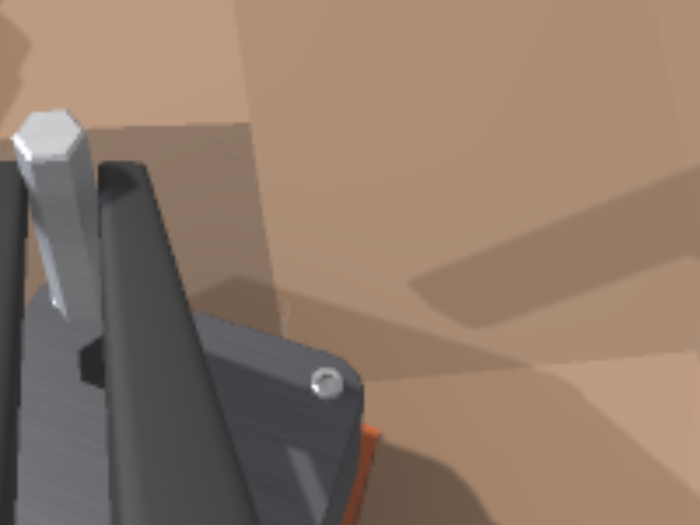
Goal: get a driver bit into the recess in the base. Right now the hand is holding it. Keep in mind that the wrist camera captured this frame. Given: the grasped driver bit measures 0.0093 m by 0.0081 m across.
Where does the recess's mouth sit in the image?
[108, 362]
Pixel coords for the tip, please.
[84, 298]
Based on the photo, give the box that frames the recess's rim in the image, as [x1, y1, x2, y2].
[78, 334, 139, 390]
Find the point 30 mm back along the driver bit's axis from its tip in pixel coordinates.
[57, 173]
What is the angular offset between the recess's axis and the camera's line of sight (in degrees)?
32 degrees
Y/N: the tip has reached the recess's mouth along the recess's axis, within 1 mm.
no
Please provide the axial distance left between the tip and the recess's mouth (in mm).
11.6 mm
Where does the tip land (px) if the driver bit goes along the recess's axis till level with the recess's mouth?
[93, 340]
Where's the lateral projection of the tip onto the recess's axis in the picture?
[99, 319]
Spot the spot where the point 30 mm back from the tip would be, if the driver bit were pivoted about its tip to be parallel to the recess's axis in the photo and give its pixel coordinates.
[56, 166]
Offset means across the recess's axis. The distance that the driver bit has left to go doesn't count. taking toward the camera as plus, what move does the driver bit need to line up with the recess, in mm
+4.1 mm
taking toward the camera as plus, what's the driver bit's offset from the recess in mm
-4.1 mm
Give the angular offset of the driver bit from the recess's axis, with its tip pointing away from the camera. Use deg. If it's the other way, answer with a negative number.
2
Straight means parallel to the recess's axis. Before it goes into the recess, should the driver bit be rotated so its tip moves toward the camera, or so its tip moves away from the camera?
It should be rotated so its tip moves toward the camera.
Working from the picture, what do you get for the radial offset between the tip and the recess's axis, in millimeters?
4.4 mm
